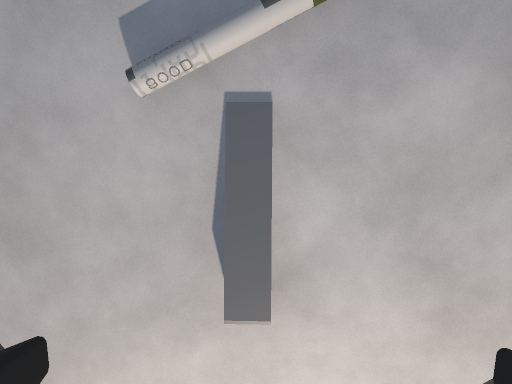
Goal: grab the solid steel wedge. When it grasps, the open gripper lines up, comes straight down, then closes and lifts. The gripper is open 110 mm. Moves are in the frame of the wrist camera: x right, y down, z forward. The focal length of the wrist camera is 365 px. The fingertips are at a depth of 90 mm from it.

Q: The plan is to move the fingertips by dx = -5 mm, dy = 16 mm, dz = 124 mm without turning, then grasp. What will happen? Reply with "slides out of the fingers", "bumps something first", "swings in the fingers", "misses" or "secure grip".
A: secure grip
